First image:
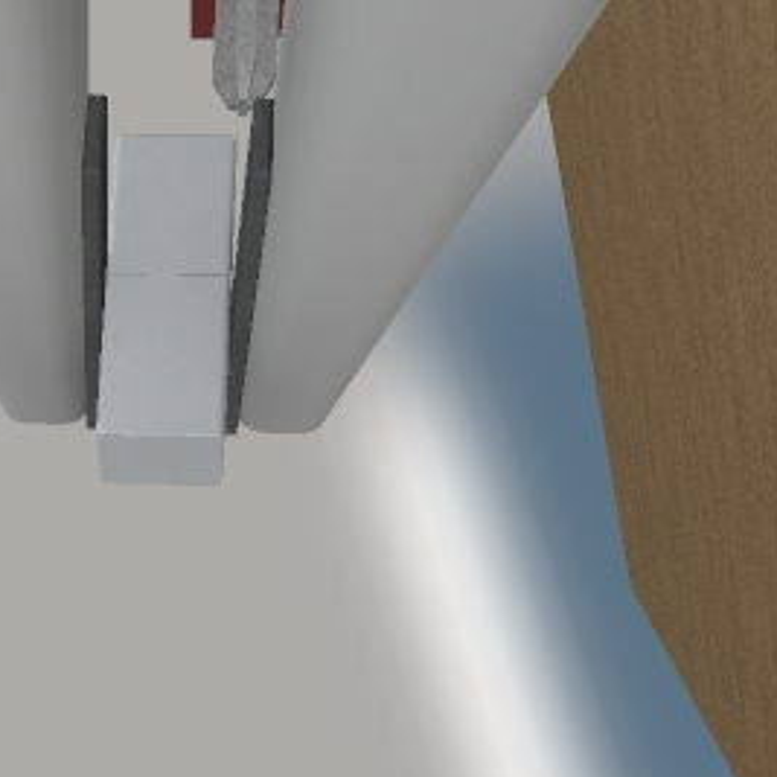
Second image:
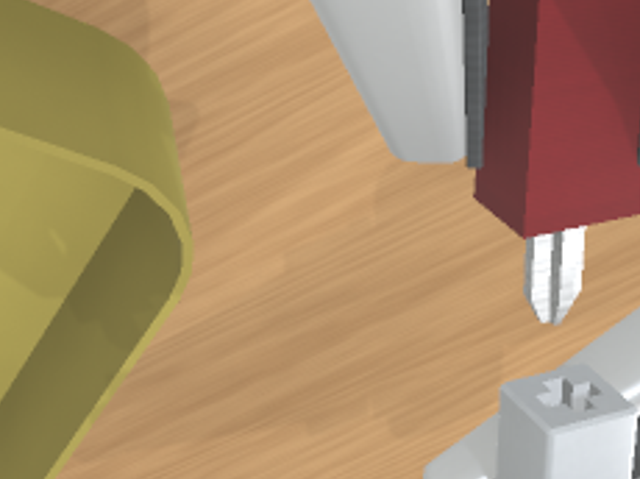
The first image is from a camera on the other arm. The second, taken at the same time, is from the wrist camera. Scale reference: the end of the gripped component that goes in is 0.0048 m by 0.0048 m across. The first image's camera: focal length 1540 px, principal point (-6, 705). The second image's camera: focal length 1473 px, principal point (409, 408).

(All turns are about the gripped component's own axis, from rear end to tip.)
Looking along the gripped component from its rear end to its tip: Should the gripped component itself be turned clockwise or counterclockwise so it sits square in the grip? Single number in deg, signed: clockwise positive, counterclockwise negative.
+31
